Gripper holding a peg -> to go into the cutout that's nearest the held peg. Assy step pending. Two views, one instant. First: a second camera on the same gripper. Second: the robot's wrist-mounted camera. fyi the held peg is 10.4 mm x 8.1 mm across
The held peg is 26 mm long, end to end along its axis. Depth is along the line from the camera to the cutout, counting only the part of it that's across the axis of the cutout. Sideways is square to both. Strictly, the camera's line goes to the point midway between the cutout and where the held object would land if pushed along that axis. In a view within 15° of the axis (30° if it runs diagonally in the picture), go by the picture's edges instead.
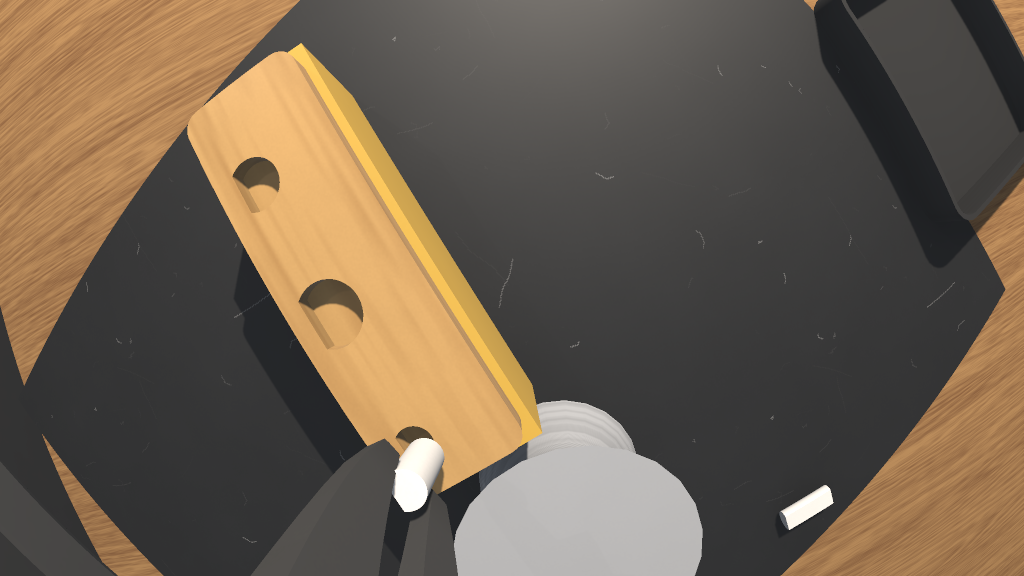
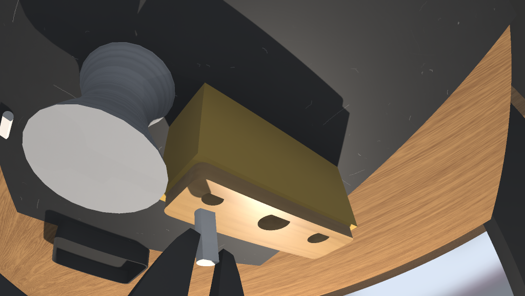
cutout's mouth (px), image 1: (414, 445)
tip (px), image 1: (425, 456)
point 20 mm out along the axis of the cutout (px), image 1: (402, 472)
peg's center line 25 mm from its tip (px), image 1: (405, 489)
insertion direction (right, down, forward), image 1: [-0.01, -0.07, 1.00]
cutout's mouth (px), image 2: (212, 199)
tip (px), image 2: (204, 212)
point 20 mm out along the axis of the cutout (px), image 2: (212, 234)
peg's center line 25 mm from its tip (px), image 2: (207, 260)
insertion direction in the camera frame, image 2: [-0.09, -0.72, 0.69]
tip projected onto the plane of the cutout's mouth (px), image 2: (205, 200)
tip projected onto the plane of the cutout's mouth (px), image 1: (428, 447)
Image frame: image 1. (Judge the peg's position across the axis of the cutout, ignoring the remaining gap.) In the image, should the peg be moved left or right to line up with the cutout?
Left
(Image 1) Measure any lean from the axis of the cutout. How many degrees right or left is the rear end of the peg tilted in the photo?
3° left.
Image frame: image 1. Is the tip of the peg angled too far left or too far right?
Too far right
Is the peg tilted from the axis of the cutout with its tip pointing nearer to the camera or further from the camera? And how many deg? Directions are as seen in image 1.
further, 2 degrees
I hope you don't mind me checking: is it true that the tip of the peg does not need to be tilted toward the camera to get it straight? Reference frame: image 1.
No
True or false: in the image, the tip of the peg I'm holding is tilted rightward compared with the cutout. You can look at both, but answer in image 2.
False
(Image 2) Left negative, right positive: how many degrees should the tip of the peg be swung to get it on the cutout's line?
4°
